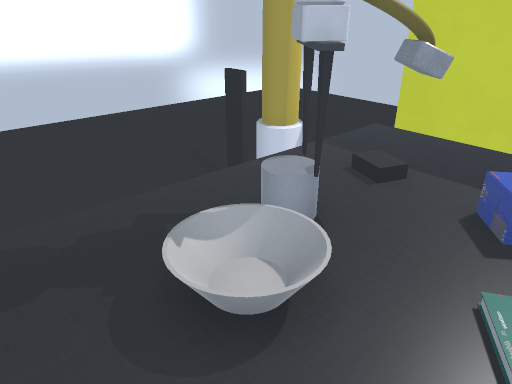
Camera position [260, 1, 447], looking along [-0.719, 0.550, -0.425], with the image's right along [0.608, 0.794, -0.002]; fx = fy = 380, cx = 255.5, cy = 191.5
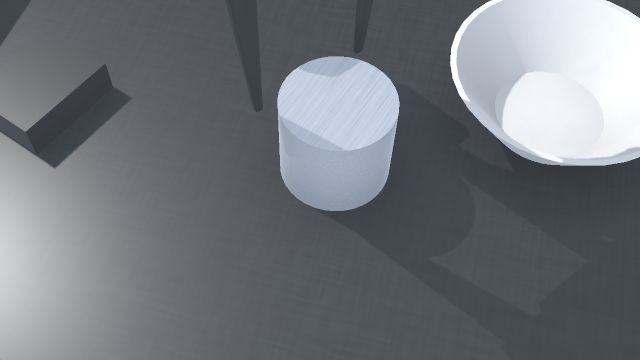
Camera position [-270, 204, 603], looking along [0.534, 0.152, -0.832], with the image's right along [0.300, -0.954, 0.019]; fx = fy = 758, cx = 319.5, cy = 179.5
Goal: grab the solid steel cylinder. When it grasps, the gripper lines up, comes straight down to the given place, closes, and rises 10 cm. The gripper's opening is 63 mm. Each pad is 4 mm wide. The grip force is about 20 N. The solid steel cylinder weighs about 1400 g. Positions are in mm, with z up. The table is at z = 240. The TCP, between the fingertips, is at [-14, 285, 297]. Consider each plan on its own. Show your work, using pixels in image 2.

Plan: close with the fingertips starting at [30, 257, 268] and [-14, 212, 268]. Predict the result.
Open fingertips: [376, 69] and [433, 145]
Their height above the table: 28 mm
Way in: clear.
Between the pads: nothing. They close 11 mm to the side of it.
Answer: The fingers miss it, and close on air.

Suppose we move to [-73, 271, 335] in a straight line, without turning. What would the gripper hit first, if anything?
Path of the gripper's tip: [309, 79] to [298, 125]
Height above the table: 57 mm to 95 mm
Nothing is in the way.
Answer: Nothing
